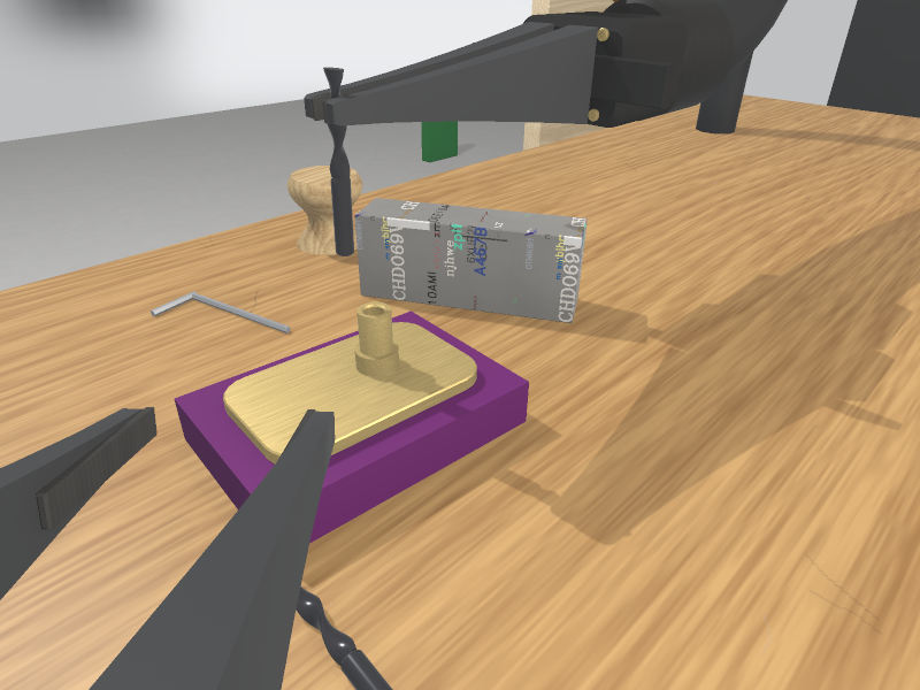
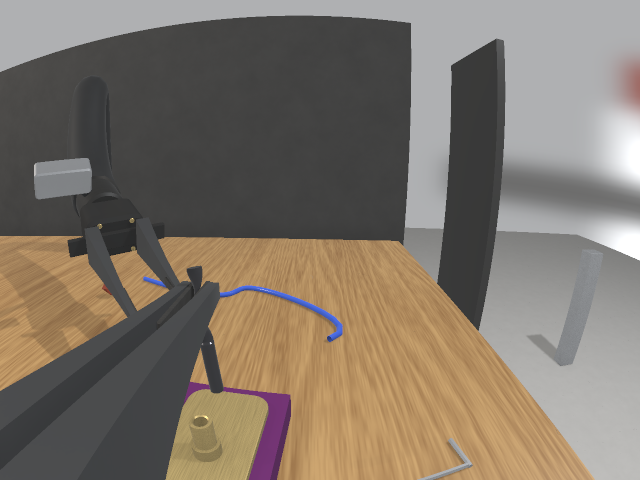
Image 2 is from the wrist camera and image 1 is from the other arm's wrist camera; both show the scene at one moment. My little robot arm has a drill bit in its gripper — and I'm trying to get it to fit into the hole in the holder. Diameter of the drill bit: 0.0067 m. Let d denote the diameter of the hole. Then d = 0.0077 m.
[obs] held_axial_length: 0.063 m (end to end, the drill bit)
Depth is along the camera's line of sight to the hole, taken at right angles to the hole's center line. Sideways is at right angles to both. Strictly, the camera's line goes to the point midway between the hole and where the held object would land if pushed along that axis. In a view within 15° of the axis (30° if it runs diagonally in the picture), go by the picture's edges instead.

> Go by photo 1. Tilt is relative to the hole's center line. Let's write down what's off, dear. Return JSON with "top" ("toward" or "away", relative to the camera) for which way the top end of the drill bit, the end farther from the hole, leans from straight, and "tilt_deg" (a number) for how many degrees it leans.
{"top": "toward", "tilt_deg": 4}

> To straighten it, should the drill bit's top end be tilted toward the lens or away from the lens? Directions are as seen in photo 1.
Away from the lens, 4 degrees.

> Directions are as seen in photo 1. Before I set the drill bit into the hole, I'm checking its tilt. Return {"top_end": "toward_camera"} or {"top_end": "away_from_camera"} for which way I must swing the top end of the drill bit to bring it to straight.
{"top_end": "away_from_camera"}

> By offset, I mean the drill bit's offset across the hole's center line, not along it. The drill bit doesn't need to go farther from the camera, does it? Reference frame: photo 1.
No, it doesn't.

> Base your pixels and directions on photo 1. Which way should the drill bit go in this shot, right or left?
It should go right.

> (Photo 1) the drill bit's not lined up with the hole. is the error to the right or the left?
to the left
